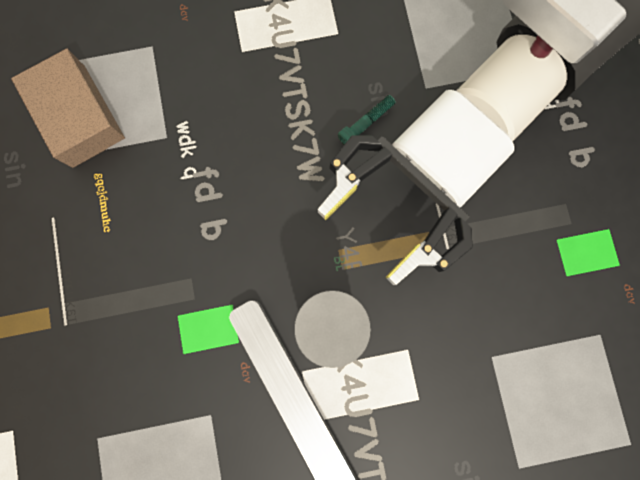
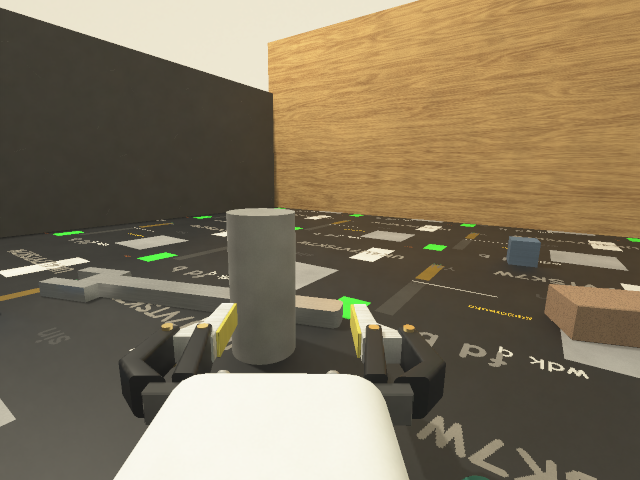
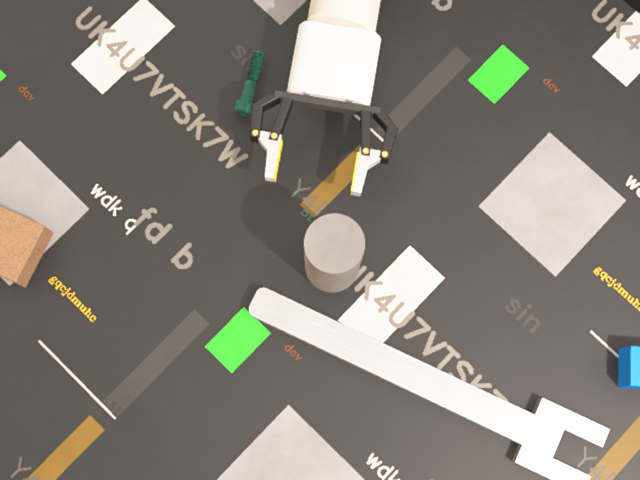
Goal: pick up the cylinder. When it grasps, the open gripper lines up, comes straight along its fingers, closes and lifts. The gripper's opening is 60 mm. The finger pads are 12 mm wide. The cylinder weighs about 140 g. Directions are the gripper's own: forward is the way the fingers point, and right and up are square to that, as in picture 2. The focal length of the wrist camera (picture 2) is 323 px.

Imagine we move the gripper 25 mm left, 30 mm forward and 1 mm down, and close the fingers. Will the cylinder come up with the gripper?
No
